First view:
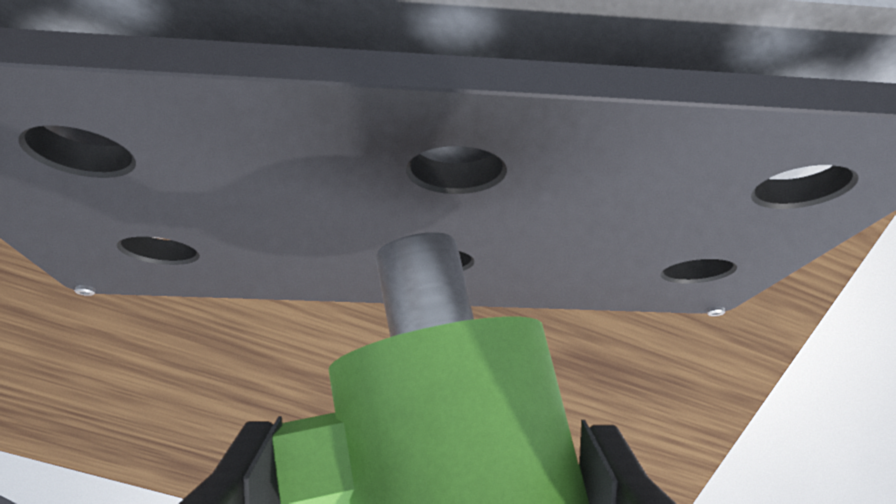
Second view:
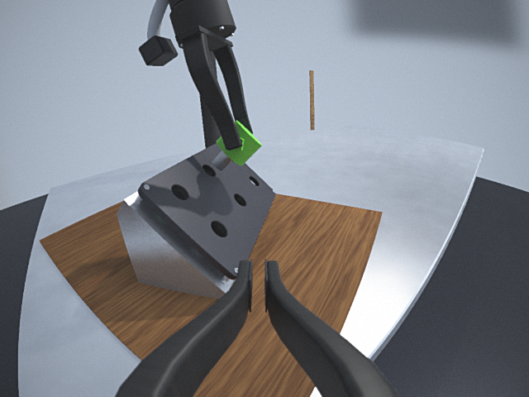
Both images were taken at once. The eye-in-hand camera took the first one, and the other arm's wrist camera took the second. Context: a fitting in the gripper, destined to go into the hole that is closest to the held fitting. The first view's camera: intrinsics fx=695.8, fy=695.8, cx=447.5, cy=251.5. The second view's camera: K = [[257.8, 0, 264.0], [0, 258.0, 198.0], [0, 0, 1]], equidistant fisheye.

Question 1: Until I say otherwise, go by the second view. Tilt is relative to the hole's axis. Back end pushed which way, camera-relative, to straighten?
Toward the camera.
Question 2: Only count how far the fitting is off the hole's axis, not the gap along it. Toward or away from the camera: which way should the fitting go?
Away from the camera
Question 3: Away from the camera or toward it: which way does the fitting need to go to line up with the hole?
away
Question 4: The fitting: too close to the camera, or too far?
Too close
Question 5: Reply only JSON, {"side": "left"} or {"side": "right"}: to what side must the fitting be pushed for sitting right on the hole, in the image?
{"side": "left"}
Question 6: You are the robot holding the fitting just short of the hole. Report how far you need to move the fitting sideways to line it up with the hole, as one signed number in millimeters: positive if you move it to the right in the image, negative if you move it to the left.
-3.2 mm
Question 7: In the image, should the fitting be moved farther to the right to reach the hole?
No
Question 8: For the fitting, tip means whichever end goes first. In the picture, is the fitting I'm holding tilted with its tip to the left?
Yes
